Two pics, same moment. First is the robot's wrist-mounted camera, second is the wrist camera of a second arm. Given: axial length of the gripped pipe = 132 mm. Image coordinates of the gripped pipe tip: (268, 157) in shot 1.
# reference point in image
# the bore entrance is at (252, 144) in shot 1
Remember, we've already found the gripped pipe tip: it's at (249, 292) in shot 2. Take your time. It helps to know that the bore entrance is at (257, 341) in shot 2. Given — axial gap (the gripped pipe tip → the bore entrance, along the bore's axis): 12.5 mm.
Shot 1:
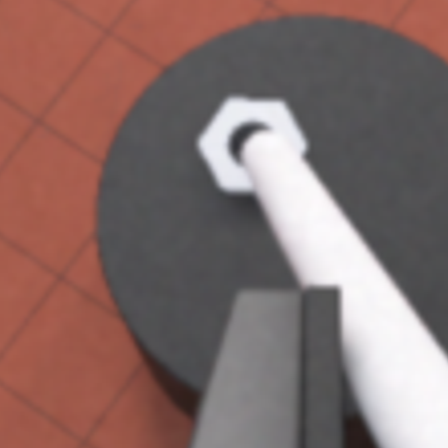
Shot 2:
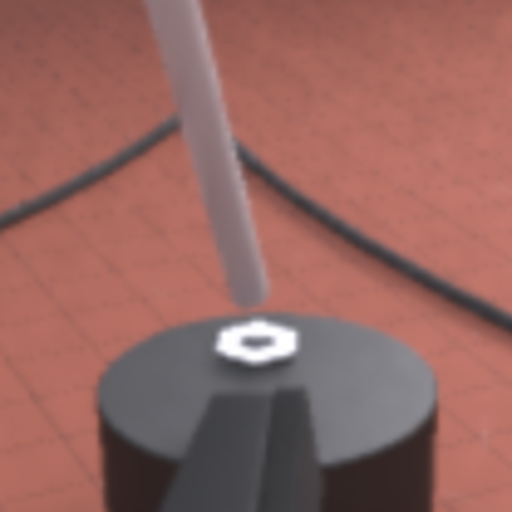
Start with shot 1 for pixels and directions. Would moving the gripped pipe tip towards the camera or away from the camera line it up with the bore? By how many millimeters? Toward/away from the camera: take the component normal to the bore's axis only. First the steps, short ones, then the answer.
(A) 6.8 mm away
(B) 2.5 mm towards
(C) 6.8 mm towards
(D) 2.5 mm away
Shot 1: lower end at (268, 157), bore at (252, 144)
Shot 2: lower end at (249, 292), bore at (257, 341)
Let g be the gap along the axis, d the offset away from shot 1's camera, and s the offset to the right in shot 1
s ≈ 1.7 mm
In shot 1 it looks -1.9 mm out along the axis: 0.36 g + 0.93 d - 0.01 s = -1.9
In shot 2 it looks 8.1 mm out along the axis: 0.9 g + 0.41 d - 0.17 s = 8.1
Solving: g = 12.4 mm, d = -6.8 mm
Answer: A
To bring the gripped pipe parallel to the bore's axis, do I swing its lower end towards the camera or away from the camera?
towards
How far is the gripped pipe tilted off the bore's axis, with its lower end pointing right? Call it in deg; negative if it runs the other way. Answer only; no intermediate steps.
-4
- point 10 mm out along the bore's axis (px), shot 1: (248, 116)
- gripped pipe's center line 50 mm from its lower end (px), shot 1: (315, 235)
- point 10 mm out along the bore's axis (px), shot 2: (256, 289)
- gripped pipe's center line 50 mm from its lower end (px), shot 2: (192, 80)
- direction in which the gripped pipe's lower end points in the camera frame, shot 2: [0.04, 0.53, 0.84]
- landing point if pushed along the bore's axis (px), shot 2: (251, 360)
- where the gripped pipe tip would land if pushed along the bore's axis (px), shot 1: (272, 191)
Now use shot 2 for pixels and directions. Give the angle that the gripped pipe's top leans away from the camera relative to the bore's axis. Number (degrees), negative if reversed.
-29
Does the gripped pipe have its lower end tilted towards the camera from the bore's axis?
no
